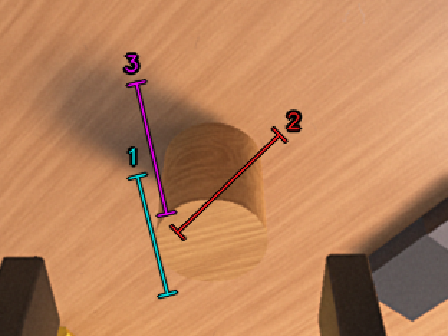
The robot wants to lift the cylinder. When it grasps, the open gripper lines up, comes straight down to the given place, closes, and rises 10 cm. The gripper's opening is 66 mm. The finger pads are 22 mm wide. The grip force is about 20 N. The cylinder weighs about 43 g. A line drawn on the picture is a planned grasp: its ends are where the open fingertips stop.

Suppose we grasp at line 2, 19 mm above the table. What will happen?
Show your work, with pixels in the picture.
Open fingertips: [177, 232] and [279, 134]
Way in: clear.
The fingers overlap it by 32 mm from their tips.
Width at the pads: 42 mm
Once gripped, the pads press on it head-on.
Weight: about 43 g
Center of mass: [212, 200], 3 mm horizontally from the middle of where it's gripped
The pads can hold that.
Answer: It's held firmly, and lifts cleanly.
